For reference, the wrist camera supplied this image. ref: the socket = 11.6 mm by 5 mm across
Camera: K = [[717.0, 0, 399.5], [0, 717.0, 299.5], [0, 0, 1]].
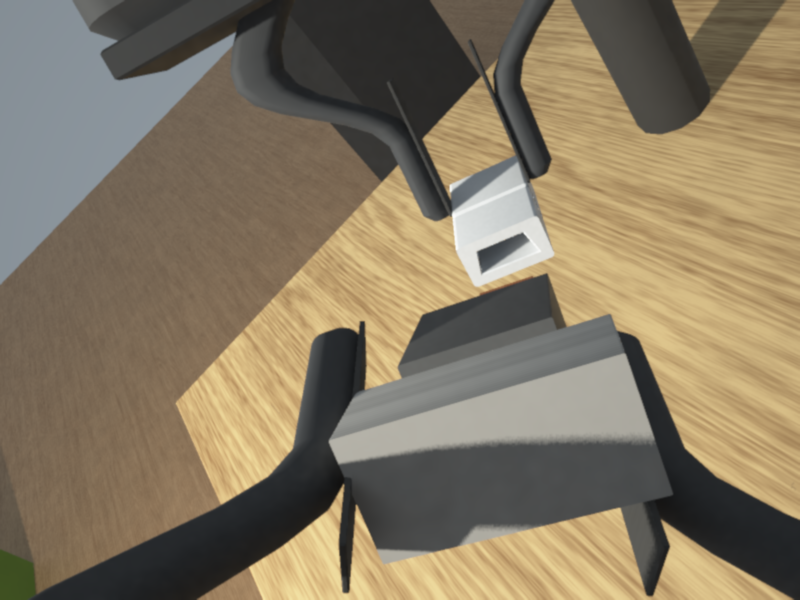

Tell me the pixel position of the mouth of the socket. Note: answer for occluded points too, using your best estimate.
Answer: [505, 252]
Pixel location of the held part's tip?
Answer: [510, 295]
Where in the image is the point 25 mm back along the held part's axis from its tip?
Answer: [505, 352]
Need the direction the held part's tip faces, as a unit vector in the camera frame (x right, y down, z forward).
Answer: [0.17, -0.28, 0.95]
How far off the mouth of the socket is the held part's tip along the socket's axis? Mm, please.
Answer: 26.4 mm
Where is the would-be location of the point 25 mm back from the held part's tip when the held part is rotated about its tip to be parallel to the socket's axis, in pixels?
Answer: [533, 411]
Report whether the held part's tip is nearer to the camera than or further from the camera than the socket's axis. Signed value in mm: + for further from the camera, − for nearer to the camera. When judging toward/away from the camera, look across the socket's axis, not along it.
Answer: -8.9
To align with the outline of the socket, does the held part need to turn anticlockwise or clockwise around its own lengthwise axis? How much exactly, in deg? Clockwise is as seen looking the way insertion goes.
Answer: 3° anticlockwise
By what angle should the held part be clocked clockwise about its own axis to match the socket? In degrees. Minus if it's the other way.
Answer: -3
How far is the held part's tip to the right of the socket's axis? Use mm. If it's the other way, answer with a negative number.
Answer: -0.6
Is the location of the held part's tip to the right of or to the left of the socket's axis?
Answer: Left
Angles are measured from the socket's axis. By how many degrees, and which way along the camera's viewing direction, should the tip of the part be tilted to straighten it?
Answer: 20° toward the camera
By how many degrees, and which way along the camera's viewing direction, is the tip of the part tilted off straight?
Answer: 20° away from the camera
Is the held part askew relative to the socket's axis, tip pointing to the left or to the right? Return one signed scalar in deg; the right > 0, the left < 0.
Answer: 4
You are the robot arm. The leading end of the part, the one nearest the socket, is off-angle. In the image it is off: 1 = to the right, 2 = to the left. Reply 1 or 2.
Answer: 1
